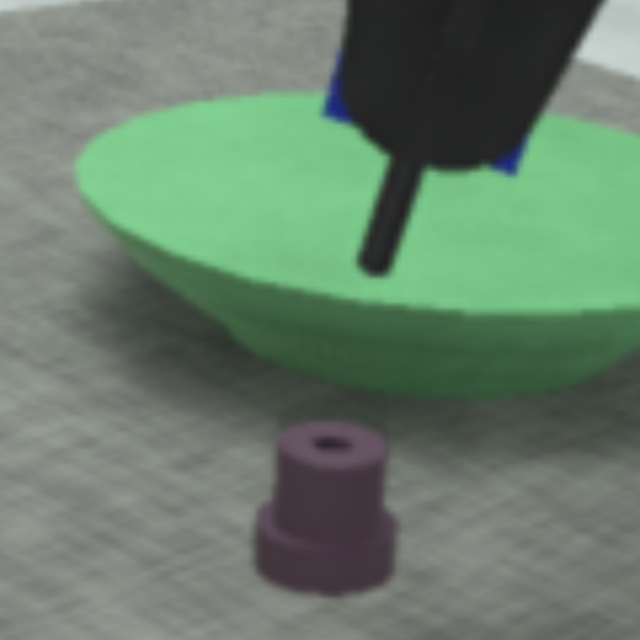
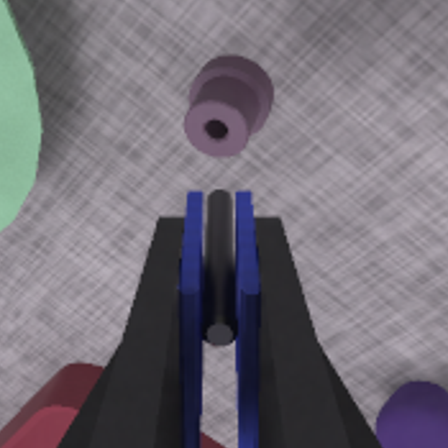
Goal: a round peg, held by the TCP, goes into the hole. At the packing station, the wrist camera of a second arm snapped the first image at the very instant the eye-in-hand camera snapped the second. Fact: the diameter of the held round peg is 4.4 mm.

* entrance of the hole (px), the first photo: (333, 442)
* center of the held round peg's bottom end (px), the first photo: (372, 269)
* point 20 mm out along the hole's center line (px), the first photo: (344, 288)
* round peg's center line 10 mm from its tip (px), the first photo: (395, 200)
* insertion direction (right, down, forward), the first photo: [-0.11, 0.92, 0.38]
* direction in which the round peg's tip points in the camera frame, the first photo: [-0.31, 0.75, 0.58]
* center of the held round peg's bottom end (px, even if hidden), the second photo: (219, 199)
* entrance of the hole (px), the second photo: (215, 130)
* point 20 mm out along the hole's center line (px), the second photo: (186, 190)
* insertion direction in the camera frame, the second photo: [0.25, -0.48, 0.84]
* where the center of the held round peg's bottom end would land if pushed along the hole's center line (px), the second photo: (251, 120)
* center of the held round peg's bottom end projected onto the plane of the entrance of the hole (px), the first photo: (356, 469)
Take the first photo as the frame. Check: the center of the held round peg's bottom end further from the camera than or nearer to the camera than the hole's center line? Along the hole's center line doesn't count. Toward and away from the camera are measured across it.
nearer
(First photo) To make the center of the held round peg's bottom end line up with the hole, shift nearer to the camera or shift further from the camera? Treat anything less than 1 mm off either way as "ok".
further
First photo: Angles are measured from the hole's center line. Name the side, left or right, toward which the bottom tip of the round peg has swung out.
left
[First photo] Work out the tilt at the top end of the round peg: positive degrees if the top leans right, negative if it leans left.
+11°
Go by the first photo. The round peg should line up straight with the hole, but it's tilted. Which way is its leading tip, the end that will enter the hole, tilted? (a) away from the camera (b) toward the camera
a
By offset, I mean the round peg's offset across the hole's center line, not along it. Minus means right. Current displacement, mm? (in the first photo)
-3.1 mm
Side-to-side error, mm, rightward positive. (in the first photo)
3.1 mm
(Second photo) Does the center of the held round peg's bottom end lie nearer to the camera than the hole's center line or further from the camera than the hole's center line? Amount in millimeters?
nearer, 5.9 mm
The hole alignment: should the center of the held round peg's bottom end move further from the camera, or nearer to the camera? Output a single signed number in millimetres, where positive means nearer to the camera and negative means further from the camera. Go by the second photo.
-5.9
